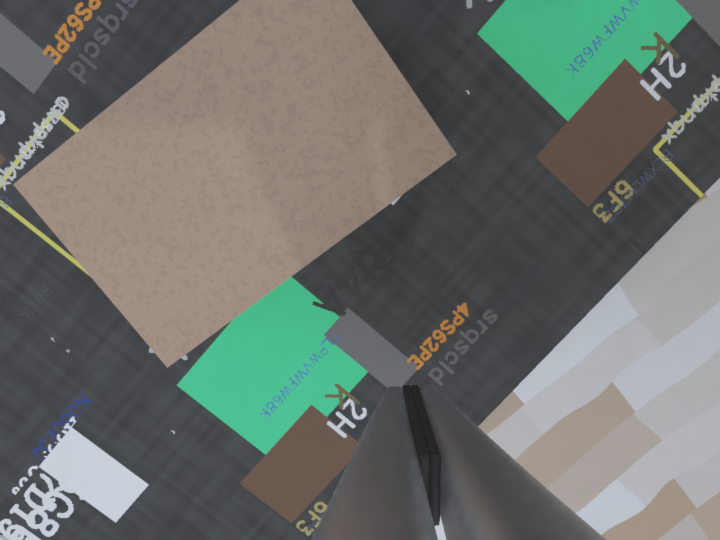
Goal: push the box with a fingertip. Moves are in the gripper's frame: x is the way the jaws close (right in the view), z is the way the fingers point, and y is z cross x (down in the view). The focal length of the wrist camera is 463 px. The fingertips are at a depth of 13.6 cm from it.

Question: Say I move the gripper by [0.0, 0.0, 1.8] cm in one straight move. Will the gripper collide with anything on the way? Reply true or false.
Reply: false

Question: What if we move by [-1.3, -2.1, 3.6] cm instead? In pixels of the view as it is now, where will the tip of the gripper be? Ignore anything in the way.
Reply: [363, 311]

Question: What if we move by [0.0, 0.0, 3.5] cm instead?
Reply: [399, 367]

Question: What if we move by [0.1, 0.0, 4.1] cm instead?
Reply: [400, 361]
